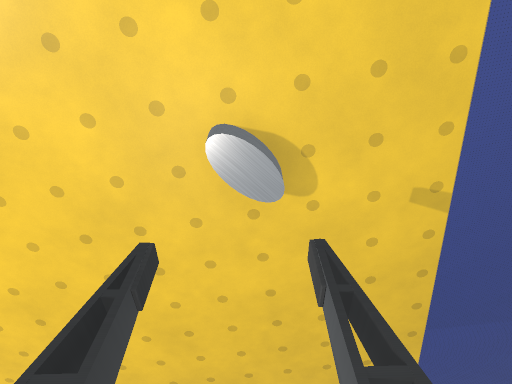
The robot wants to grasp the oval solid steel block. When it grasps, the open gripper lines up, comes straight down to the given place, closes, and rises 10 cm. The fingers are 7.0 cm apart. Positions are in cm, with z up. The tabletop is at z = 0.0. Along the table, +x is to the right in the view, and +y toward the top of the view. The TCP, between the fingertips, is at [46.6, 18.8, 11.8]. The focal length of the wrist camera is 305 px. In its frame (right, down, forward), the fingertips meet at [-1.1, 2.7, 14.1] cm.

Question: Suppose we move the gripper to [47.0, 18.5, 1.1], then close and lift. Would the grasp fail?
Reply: No

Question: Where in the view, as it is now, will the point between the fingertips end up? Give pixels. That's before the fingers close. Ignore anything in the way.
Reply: [245, 157]

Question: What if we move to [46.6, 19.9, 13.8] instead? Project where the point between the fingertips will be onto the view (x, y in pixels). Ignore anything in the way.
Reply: [229, 265]

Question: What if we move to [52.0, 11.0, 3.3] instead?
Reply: [305, 249]

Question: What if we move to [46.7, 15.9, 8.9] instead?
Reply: [238, 254]

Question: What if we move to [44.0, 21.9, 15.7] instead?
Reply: [137, 266]

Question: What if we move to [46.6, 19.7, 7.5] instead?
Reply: [235, 187]

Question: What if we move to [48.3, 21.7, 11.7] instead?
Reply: [270, 197]

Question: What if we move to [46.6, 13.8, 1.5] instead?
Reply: [241, 210]

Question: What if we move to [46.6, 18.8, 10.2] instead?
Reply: [234, 229]
